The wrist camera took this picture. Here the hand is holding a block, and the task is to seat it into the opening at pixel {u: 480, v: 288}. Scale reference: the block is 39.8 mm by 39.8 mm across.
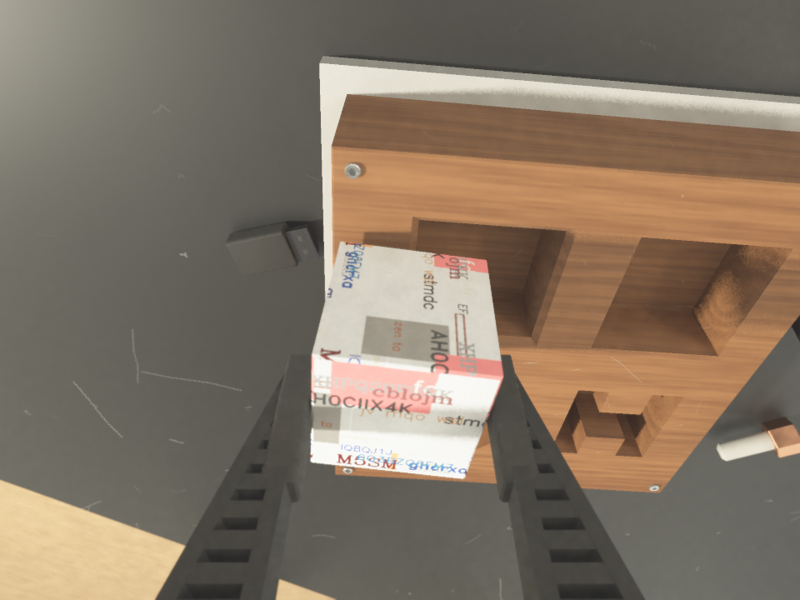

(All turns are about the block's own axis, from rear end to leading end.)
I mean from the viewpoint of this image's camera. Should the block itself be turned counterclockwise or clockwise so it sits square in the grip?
counterclockwise

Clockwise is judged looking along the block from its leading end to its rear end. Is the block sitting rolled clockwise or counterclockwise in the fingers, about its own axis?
counterclockwise

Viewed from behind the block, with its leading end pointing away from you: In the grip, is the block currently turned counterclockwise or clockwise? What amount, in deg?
clockwise, 6.9 deg
